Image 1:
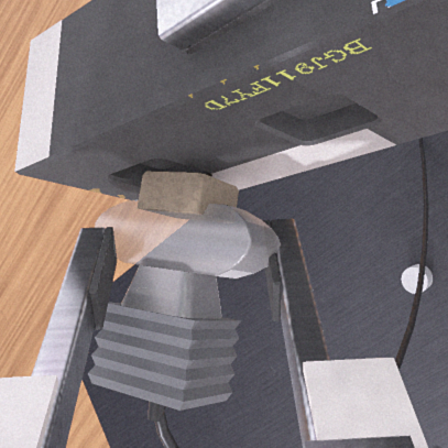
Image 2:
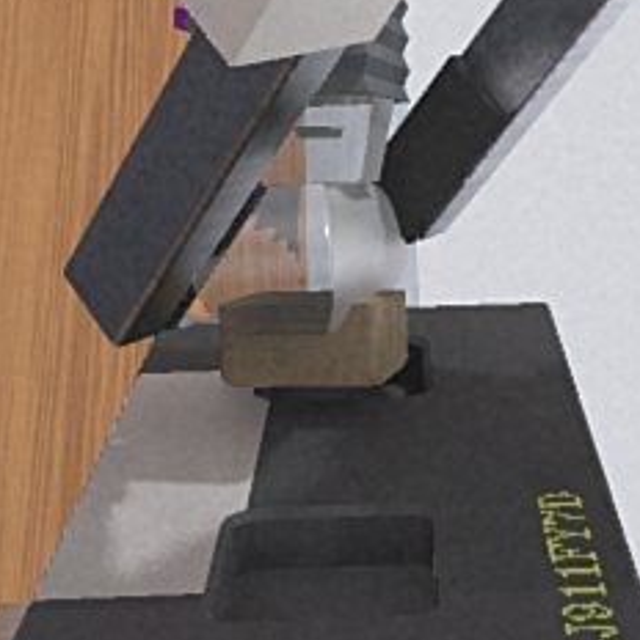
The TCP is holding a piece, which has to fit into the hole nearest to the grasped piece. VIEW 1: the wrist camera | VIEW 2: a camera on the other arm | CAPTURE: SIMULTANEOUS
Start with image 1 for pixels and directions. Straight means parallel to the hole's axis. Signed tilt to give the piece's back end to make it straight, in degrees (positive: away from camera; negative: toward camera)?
-10°
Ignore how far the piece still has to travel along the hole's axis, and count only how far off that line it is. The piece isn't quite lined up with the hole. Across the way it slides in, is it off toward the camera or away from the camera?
toward
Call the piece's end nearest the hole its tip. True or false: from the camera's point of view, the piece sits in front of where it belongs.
True
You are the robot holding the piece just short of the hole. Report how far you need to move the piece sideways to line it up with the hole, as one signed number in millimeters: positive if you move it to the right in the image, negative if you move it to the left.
-8.6 mm
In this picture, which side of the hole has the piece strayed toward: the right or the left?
It has strayed toward the right.
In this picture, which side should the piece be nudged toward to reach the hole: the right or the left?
It should be nudged toward the left.
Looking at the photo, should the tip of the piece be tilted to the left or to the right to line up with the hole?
To the left.
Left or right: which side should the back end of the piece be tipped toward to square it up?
Right
